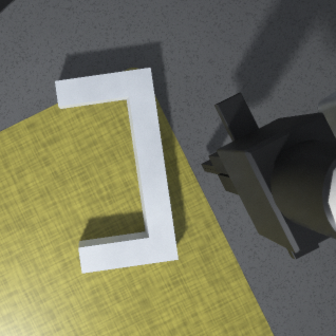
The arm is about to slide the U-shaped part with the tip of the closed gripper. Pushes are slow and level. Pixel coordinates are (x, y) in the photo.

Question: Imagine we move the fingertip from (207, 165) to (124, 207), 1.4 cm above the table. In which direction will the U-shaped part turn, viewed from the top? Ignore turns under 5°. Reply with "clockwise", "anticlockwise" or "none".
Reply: clockwise

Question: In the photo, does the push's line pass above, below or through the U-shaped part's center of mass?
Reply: Below it

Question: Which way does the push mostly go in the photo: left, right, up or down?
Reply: left
